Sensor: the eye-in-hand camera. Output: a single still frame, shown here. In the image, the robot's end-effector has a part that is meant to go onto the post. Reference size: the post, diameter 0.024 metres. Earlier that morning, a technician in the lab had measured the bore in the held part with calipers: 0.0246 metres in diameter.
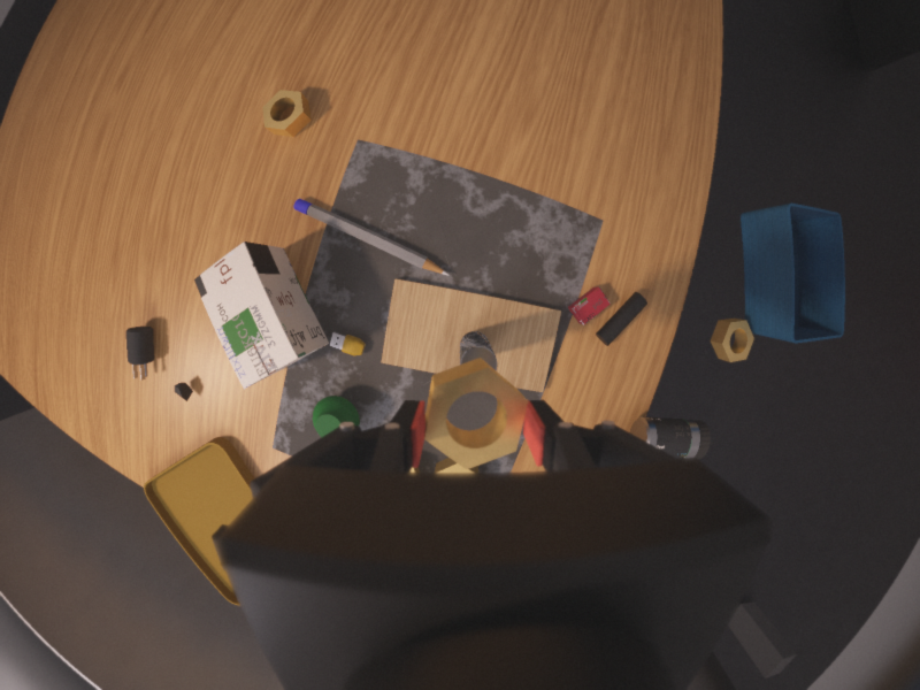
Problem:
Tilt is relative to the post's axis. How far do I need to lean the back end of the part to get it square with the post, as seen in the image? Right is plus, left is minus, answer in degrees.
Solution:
-6°
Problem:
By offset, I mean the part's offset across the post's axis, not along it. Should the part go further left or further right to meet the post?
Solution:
right
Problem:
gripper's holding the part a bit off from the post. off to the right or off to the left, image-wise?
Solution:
to the left
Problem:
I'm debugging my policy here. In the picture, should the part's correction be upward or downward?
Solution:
Upward
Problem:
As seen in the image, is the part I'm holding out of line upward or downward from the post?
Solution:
downward
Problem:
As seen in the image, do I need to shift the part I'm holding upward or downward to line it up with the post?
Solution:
upward
